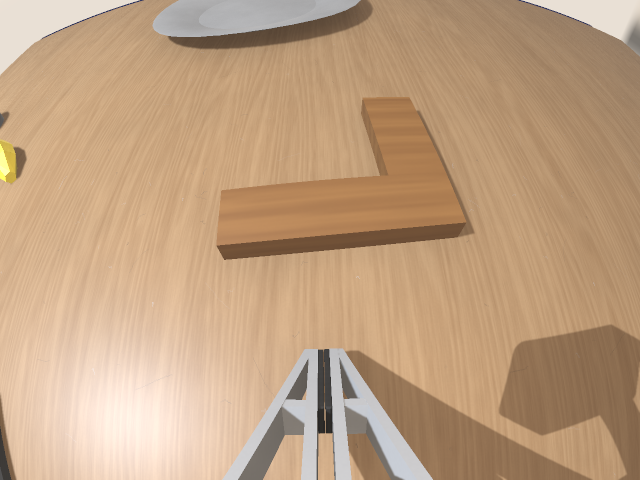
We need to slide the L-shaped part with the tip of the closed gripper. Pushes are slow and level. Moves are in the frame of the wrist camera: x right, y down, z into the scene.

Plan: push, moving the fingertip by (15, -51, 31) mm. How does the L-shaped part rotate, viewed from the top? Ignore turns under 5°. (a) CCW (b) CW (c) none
c

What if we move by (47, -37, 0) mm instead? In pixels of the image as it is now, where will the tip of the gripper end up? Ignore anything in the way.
(463, 248)

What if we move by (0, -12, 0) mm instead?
(324, 327)

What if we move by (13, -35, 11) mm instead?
(359, 255)
